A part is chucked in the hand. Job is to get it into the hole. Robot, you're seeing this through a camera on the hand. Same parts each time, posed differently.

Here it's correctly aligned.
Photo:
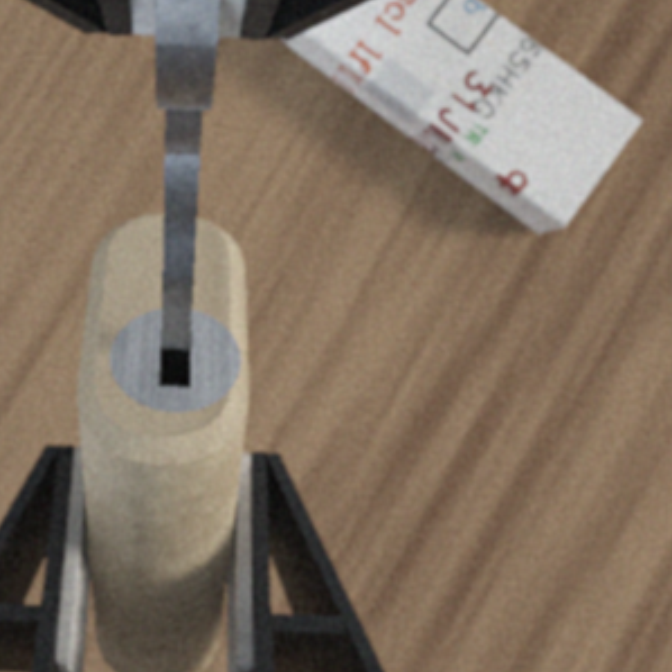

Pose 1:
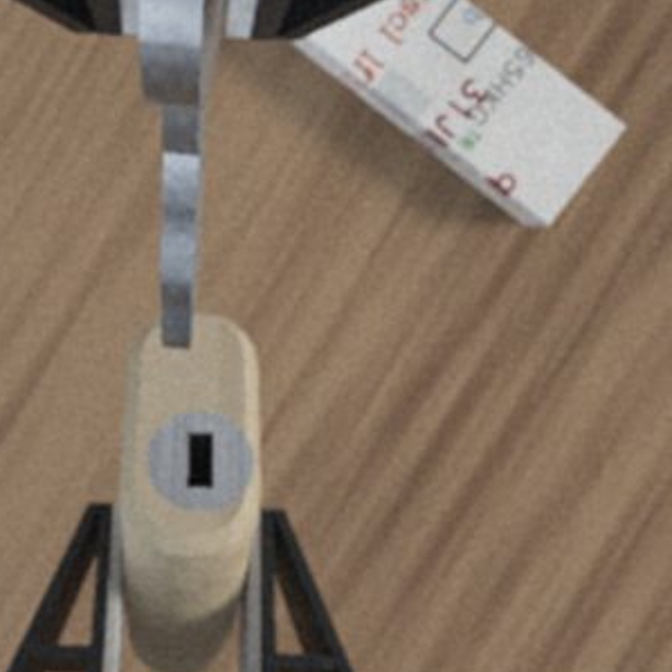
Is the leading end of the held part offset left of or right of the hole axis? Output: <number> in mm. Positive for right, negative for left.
-3.2
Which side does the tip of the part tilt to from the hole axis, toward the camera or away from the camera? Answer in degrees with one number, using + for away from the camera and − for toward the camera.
-7
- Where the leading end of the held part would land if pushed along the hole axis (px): (172, 467)
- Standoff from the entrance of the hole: 27.8 mm

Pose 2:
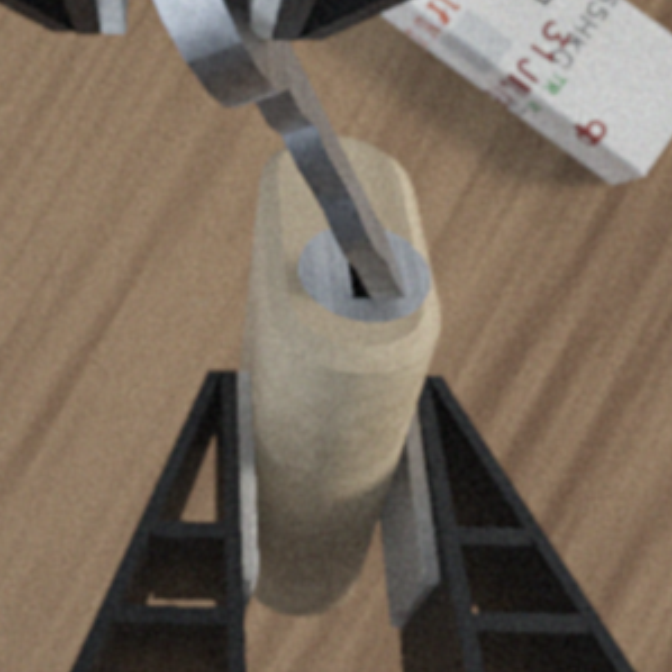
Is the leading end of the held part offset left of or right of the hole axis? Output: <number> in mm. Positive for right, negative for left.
2.7
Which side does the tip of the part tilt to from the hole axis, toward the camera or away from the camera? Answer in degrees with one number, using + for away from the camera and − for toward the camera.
12
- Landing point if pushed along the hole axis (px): (388, 297)
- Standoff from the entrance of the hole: 0.8 mm

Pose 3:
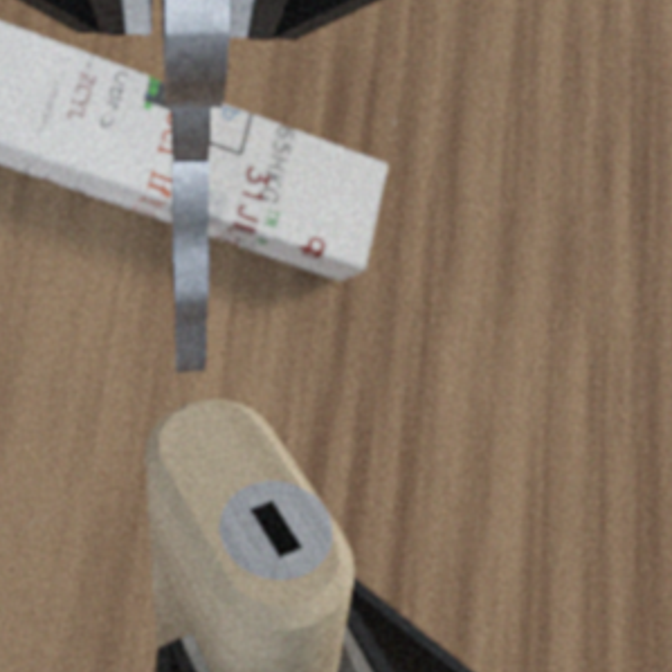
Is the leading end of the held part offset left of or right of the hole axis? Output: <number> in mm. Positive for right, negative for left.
-9.1
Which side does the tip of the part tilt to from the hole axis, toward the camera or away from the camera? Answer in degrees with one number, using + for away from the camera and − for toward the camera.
0
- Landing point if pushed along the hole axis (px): (192, 545)
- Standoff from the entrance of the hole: 29.3 mm
